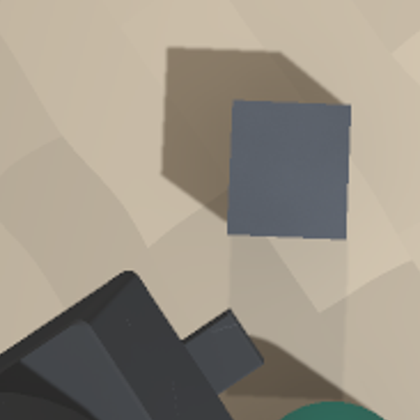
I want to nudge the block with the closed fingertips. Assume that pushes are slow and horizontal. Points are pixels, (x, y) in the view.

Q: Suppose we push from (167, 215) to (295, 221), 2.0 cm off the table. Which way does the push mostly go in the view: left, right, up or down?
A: right

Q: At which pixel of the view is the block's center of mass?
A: (289, 167)

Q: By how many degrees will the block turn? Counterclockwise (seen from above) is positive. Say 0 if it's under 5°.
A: 40
